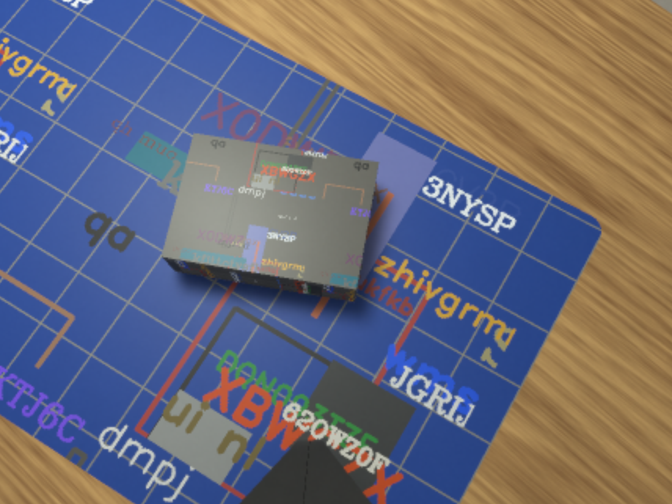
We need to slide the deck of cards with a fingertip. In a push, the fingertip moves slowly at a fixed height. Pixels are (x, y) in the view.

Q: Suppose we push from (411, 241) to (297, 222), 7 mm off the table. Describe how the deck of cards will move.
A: It slides along with almost no turn.
